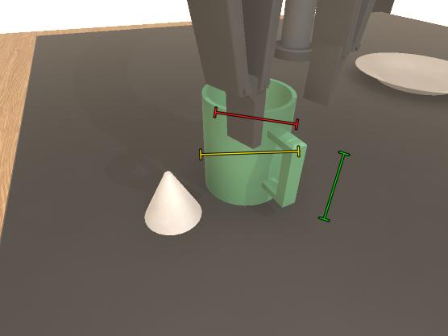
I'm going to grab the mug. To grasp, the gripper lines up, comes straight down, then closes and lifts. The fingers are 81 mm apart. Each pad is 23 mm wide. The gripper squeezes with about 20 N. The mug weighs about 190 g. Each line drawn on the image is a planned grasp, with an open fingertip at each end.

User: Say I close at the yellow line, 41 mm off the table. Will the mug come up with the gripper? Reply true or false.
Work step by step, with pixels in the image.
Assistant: Open fingertips: [200, 154] and [298, 151]
Way in: clear.
The fingers overlap it by 45 mm from their tips.
Width at the pads: 70 mm
Once gripped, the pads press on it about 10° from head-on.
Weight: about 190 g
Center of mass: [249, 149], 12 mm horizontally from the middle of where it's gripped
The pads can hold that.
Answer: true
